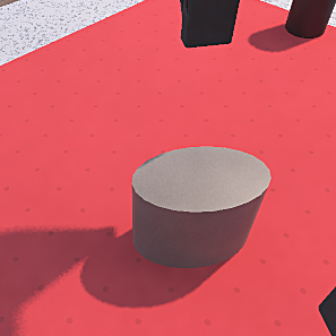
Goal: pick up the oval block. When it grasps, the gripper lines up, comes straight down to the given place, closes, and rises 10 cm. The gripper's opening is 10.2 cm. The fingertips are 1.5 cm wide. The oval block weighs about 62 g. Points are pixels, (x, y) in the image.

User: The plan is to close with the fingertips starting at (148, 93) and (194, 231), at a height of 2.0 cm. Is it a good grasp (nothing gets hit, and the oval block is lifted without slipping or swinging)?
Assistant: No
